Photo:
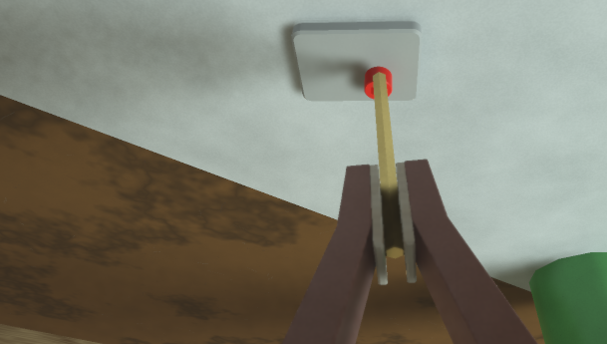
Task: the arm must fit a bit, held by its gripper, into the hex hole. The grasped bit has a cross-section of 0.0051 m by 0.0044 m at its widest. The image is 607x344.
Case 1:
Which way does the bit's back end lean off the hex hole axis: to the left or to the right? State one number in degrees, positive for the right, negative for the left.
3.4
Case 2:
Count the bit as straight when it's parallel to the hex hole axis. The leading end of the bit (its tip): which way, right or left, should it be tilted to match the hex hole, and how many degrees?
Right, 3.4°
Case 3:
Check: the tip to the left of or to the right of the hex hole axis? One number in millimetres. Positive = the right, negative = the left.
0.3
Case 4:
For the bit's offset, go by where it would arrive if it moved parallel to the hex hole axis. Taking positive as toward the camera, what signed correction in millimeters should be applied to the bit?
-6.7 mm
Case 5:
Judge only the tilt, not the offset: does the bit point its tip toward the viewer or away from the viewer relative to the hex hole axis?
away
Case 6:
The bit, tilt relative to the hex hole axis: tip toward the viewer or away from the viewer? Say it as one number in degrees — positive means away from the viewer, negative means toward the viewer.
10.9
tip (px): (379, 77)
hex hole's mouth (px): (378, 90)
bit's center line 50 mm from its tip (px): (388, 178)
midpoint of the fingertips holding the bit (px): (388, 183)
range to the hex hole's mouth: 17.1 cm
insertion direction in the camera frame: [0.04, -0.80, 0.60]
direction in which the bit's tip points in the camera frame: [-0.01, -0.67, 0.74]
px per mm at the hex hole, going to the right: 2.8
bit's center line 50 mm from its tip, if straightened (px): (376, 200)
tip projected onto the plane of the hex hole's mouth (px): (379, 76)
